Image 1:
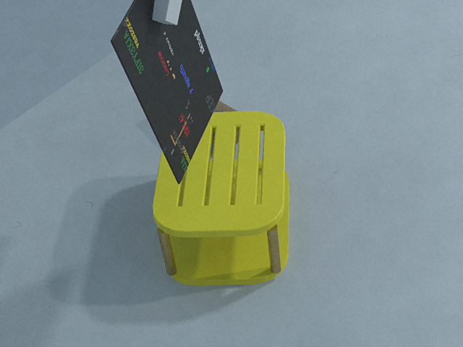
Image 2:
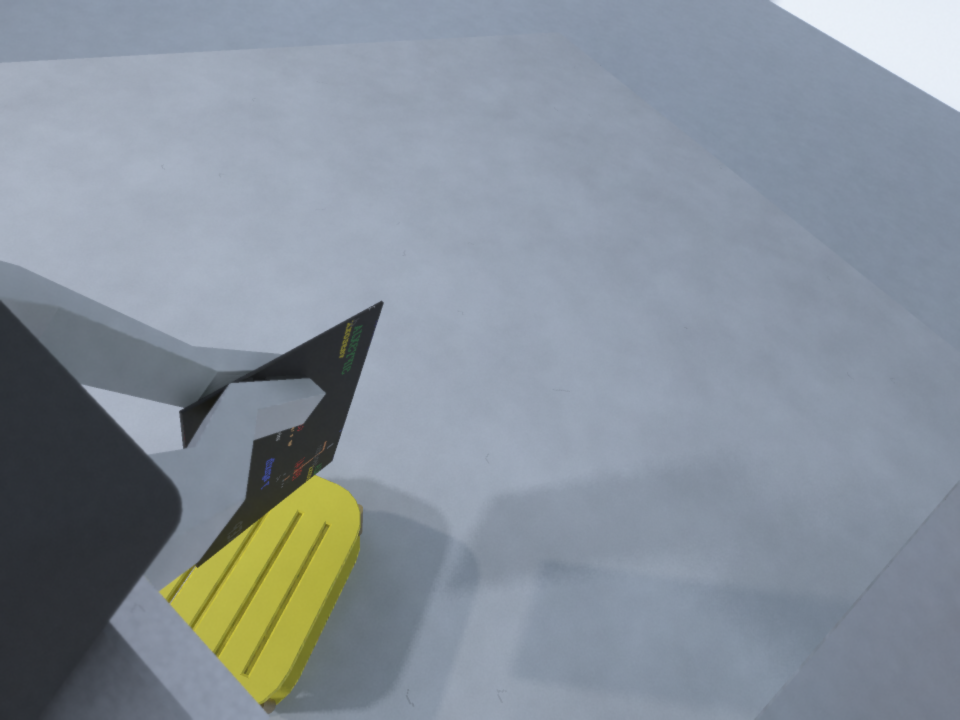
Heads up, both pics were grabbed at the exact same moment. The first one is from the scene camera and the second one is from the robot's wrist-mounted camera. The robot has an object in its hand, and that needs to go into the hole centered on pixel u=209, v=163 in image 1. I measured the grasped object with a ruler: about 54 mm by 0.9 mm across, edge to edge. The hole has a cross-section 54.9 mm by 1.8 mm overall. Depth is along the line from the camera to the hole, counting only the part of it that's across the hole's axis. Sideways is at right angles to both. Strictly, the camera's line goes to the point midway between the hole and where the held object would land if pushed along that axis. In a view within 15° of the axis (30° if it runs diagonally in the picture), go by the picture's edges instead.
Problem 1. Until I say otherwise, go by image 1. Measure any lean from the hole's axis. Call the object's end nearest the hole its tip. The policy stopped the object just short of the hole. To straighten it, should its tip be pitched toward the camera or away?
Its tip should be pitched toward the camera.
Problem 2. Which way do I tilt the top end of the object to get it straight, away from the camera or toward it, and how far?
Away from the camera, 7 degrees
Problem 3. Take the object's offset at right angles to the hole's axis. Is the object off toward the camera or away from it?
toward
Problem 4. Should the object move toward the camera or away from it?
away
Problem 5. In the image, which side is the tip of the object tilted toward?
Right
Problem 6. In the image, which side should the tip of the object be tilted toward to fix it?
Left
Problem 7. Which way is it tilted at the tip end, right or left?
right
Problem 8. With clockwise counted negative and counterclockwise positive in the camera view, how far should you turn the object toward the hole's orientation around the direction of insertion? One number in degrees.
+19°
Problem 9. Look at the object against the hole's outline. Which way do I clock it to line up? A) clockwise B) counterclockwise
B
